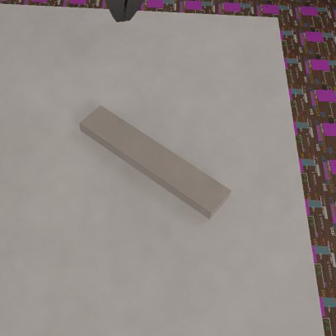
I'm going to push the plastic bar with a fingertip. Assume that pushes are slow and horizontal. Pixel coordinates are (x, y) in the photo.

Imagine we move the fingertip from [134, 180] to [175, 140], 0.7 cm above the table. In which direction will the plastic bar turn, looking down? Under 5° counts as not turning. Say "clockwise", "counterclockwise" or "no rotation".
counterclockwise
